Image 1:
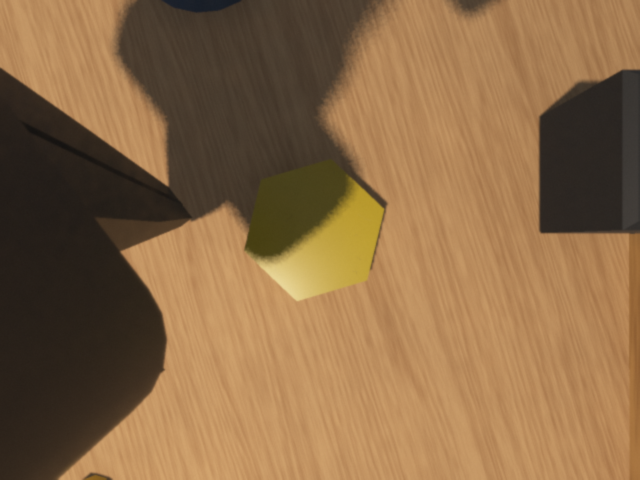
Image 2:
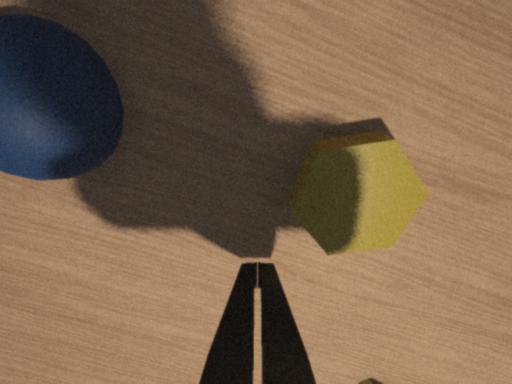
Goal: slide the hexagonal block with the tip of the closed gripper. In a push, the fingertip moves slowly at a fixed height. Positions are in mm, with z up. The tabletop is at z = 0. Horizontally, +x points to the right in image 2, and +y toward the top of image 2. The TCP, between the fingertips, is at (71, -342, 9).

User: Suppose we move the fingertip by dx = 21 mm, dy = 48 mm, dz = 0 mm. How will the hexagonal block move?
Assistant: It slides, and turns clockwise by about 25° (seen from above).

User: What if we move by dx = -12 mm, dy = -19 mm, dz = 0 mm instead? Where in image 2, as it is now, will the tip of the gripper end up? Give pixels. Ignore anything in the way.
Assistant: (236, 293)

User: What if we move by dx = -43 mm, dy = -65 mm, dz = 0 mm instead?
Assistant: (190, 348)
